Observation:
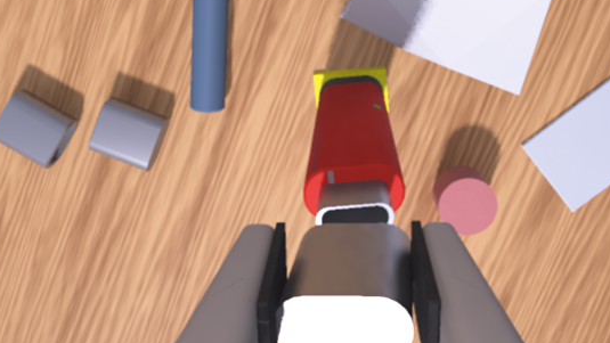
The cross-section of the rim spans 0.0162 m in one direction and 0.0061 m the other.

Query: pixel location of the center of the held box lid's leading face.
[355, 249]

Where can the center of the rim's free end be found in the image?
[355, 218]

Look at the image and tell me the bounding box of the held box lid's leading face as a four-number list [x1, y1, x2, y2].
[300, 222, 412, 275]

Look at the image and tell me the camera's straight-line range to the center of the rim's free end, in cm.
12.2 cm

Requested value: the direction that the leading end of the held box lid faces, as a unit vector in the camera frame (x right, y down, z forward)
[0.09, -0.24, 0.97]

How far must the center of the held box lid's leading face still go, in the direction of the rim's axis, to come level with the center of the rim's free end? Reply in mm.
11 mm

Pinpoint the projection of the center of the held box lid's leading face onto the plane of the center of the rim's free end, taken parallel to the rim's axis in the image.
[355, 220]

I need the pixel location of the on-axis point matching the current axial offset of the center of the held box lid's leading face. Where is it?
[355, 247]

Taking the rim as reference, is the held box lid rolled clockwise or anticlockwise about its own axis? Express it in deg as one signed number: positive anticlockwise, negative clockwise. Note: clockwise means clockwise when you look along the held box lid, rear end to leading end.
-1

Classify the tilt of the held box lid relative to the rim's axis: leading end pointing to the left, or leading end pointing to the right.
Right

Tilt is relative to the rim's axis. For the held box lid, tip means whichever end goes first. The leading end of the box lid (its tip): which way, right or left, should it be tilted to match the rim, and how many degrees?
Left, 6°

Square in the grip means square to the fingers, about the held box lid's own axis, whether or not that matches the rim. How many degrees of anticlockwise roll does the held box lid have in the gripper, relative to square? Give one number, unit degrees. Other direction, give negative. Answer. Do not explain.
3

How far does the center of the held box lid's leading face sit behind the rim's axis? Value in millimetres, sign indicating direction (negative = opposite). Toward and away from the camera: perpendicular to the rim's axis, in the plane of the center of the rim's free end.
0

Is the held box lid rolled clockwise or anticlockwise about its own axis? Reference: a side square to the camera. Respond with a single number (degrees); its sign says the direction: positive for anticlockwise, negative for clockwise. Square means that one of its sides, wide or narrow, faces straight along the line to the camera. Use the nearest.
12

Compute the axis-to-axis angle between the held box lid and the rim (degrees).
6
